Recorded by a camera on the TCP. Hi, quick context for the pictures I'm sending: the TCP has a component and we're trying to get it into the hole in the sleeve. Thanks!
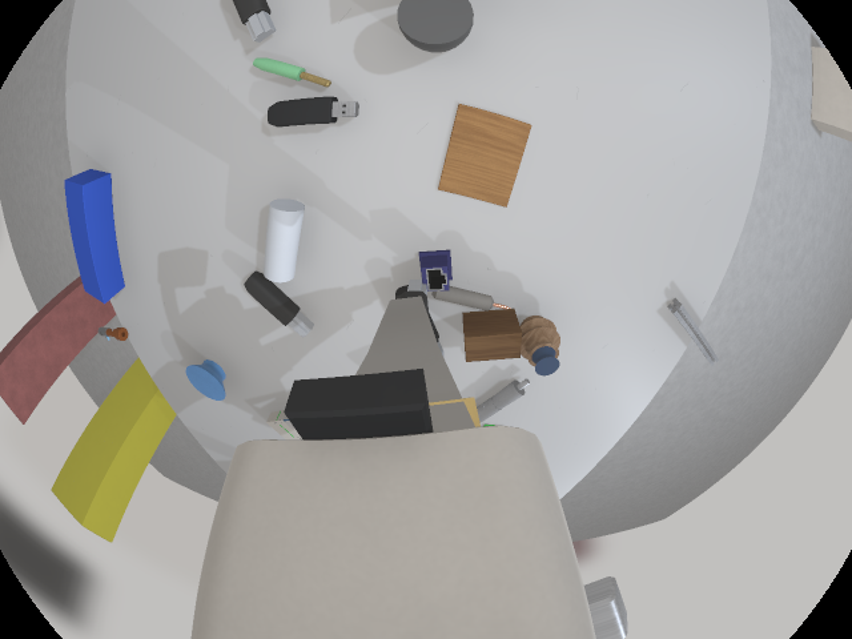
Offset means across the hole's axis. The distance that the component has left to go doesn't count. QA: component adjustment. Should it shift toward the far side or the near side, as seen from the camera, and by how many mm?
Near side, 6.6 mm
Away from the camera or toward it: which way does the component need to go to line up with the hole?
toward
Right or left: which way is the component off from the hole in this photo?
It's off to the left.
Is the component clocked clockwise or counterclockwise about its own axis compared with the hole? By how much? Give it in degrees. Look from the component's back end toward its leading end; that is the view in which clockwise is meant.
clockwise, 1°
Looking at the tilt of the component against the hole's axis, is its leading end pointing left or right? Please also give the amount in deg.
0°
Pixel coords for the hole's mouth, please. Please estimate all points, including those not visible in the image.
(435, 279)
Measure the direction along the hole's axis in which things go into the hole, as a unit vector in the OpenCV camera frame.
[0.06, -0.58, 0.81]
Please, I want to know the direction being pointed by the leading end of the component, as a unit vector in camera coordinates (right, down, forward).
[0.06, -0.58, 0.81]
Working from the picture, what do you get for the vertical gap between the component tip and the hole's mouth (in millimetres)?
0.1 mm
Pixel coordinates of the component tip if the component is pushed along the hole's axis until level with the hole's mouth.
(416, 288)
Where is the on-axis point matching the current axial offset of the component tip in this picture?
(435, 279)
